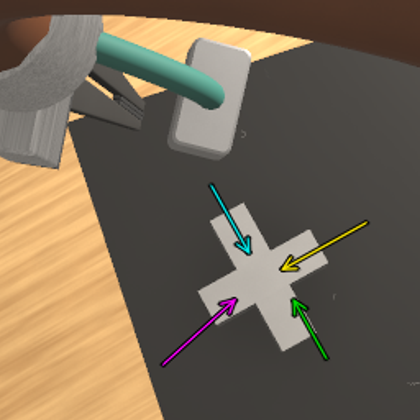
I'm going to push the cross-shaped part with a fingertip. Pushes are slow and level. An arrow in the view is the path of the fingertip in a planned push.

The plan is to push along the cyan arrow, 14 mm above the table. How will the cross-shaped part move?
It slides along with almost no turn.
